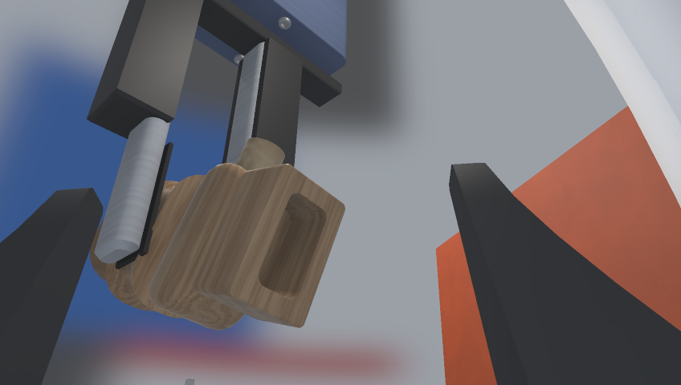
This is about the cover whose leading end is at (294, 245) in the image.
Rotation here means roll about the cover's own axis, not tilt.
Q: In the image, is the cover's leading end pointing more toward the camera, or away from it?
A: Toward
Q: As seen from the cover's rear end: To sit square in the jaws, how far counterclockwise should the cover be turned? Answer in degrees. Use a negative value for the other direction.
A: -7.0
